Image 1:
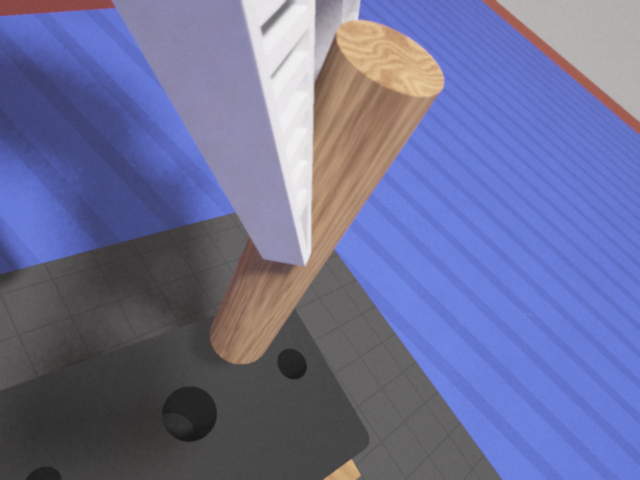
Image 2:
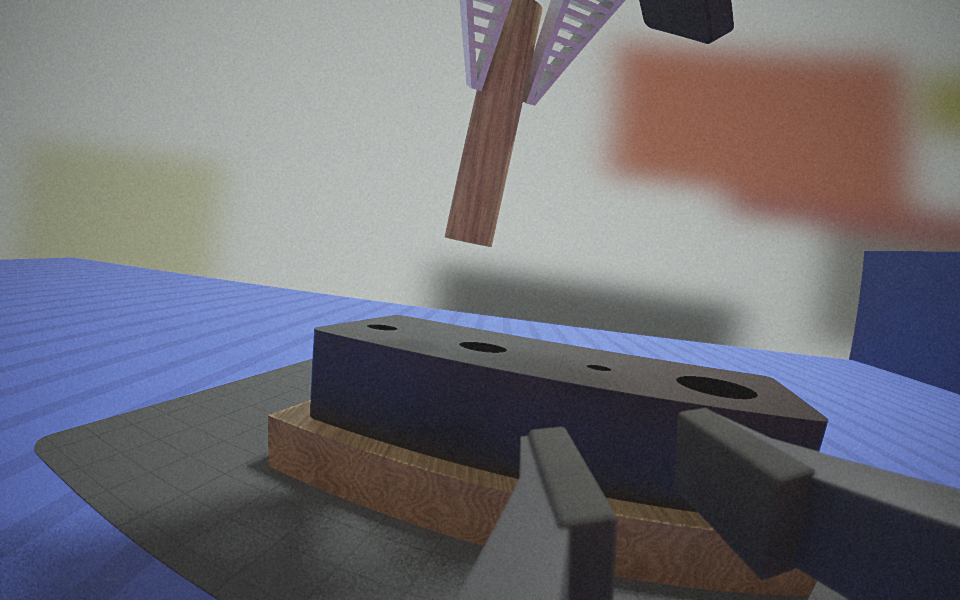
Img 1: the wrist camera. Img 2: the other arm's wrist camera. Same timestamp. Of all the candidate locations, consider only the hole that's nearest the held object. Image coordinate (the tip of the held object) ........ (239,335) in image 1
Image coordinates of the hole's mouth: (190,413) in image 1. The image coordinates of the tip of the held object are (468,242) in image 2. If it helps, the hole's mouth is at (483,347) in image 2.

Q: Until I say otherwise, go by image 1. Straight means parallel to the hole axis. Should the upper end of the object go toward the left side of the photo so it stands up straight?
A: No
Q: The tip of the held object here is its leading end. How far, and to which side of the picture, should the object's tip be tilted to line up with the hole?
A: 6° to the left
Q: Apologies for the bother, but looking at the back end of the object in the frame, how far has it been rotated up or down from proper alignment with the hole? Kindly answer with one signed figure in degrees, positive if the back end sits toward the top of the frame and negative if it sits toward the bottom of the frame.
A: -2°
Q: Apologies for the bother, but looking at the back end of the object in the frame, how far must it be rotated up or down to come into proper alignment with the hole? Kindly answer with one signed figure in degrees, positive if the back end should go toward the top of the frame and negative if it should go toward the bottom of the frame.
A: +2°
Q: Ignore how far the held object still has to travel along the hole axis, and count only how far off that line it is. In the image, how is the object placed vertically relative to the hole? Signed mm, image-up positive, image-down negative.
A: +12.1 mm
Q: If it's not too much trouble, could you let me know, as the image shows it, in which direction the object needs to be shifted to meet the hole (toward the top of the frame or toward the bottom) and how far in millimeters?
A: Toward the bottom of the frame, 12.1 mm
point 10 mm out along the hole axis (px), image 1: (197,404)
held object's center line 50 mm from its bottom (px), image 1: (285,251)
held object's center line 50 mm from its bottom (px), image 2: (493,124)
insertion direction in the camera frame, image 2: [-0.13, 0.99, 0.09]
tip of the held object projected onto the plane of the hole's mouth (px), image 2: (455,345)
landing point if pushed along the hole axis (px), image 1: (203,383)
